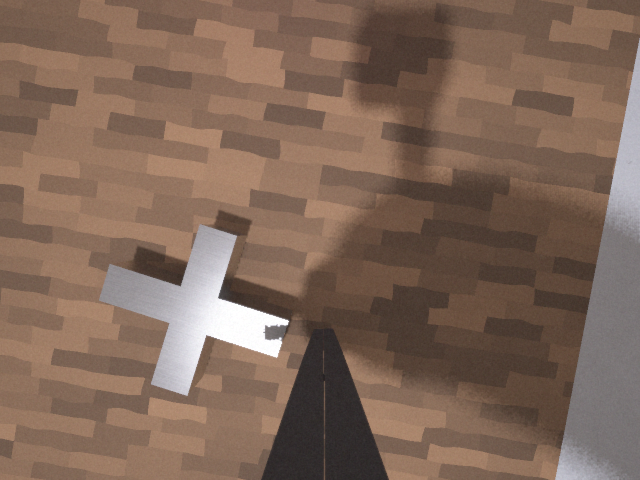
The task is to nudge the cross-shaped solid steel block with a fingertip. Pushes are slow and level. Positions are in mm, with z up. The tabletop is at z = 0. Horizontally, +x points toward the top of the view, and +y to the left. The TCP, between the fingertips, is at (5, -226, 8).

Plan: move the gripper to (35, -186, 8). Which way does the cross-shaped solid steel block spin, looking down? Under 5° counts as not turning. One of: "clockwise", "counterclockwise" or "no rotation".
counterclockwise
